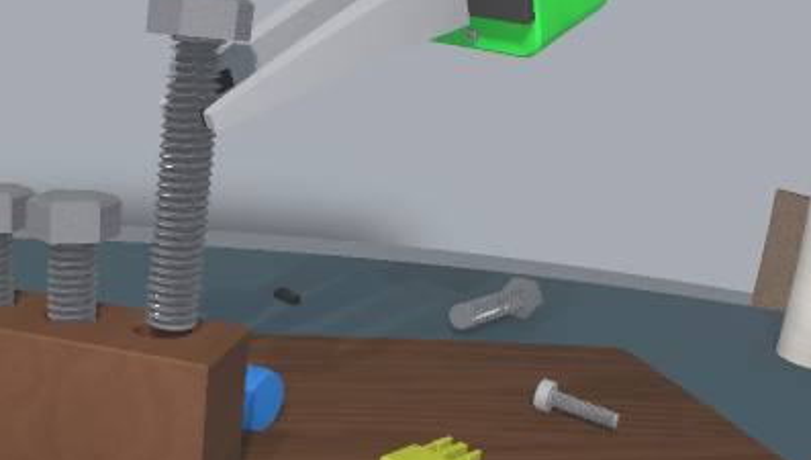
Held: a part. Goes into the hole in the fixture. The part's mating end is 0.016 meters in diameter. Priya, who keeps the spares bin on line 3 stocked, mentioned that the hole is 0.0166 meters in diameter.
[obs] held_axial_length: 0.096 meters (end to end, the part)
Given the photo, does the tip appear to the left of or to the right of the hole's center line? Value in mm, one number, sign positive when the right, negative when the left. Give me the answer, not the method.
3
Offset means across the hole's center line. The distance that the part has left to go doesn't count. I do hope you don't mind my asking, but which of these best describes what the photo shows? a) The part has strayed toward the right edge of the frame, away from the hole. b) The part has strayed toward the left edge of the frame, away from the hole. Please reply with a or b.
a
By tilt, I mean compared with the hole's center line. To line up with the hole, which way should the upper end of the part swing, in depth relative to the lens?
Away from the lens
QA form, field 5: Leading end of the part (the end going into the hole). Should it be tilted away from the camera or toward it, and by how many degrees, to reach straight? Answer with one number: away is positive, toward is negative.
-2.0°
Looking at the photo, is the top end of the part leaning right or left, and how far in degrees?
Right, 1.7°
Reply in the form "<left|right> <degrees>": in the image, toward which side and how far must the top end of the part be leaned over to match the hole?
left 1.7
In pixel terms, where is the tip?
(171, 322)
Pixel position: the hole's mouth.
(161, 328)
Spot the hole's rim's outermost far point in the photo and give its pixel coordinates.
(162, 320)
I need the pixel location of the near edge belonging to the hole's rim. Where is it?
(160, 337)
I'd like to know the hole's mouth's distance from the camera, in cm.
25.3 cm
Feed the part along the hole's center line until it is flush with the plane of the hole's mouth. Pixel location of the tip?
(171, 329)
